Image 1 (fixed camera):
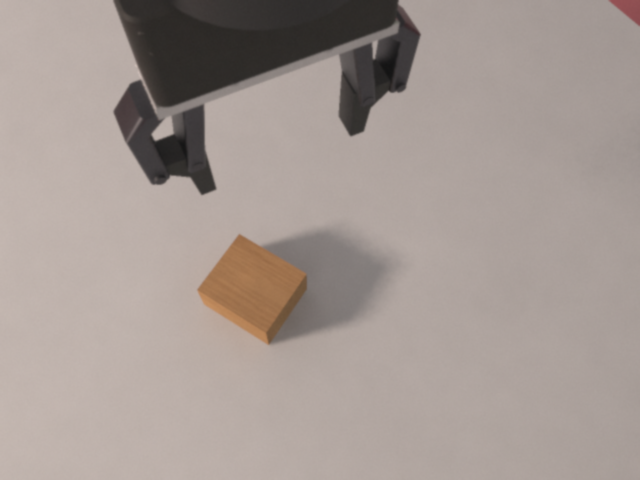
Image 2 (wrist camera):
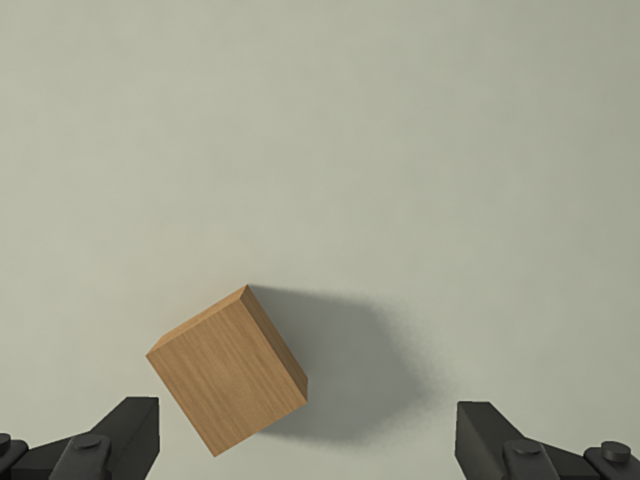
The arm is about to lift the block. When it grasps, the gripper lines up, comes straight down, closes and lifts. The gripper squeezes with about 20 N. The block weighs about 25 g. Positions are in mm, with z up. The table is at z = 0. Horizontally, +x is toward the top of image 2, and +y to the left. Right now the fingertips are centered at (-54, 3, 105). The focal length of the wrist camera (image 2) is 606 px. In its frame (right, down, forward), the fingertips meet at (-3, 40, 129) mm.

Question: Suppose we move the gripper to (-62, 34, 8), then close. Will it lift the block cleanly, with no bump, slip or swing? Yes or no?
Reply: Yes
